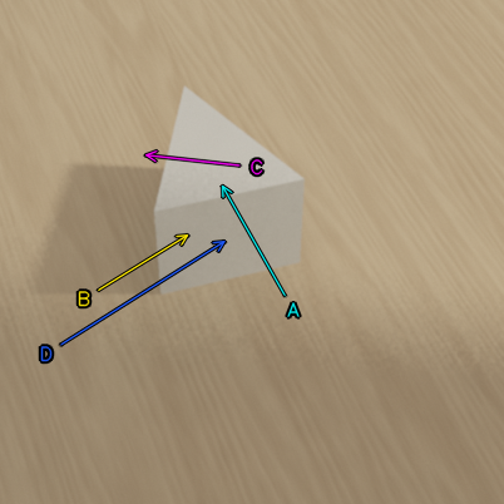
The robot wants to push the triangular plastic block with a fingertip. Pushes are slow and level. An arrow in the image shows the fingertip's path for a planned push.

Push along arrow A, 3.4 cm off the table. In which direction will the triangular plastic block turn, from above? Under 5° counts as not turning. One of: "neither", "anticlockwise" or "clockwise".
neither

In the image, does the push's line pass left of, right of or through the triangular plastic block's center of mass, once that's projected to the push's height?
Through it

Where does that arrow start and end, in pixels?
From [284, 295] to [222, 186]
